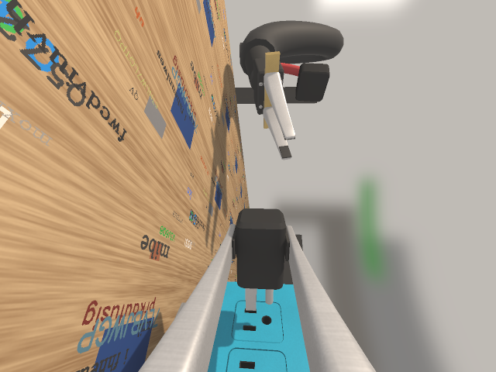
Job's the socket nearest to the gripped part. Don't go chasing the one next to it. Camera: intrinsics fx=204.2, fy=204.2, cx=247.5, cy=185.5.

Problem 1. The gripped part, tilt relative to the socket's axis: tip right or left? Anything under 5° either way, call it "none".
none

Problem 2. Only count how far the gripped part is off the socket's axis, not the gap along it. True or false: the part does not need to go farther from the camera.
False

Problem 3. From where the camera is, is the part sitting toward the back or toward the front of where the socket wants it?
front
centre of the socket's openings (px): (257, 319)
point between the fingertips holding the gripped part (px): (260, 232)
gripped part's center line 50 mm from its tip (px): (260, 229)
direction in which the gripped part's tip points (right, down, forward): [0.00, 0.96, 0.28]
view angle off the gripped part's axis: 44°
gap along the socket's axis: 18.4 mm
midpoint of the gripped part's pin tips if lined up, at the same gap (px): (258, 297)
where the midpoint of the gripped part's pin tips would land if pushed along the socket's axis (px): (259, 324)
